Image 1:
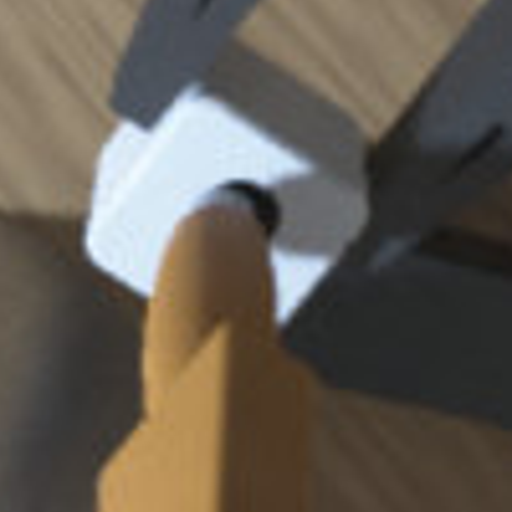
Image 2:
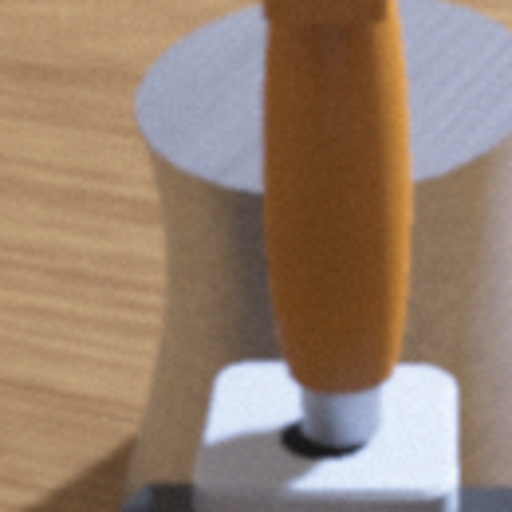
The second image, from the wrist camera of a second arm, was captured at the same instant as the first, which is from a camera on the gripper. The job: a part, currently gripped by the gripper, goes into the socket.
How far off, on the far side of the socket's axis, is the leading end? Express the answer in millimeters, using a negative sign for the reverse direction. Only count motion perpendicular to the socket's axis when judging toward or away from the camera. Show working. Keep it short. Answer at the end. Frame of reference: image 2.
Image 2: leading end at (342, 425), socket at (324, 436)
Image 1: leading end at (219, 220), socket at (240, 215)
Let g be the gap along the axis, d the offset away from image 2's camera, and s the offset to the right in image 2
s ≈ 1.3 mm
In image 2 it looks 0.8 mm out along the axis: 0.85 g + 0.53 d = 0.8
In image 1 it looks 0.5 mm out along the axis: 0.43 g + 0.78 d - 0.45 s = 0.5
Solving: g = 0.1 mm, d = 1.3 mm
So: 1.3
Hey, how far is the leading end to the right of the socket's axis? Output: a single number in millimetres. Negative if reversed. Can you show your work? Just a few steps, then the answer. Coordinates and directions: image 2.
Leading end at (342, 425), socket at (324, 436)
Gap along the axis ≈ 0.2 mm
Pushed straight in, it lands at (342, 427)
Its miss has a component of 17.7 px to the right
Scale that way ≈ 14.03 px/mm
Offset = 17.7 / 14.03 = 1.3 mm
So: 1.3
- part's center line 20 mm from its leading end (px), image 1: (213, 337)
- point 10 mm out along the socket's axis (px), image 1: (238, 270)
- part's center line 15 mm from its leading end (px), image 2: (337, 239)
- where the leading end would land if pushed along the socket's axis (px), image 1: (219, 219)
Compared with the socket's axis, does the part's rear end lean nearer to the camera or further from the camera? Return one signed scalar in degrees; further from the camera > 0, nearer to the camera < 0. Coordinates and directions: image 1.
0
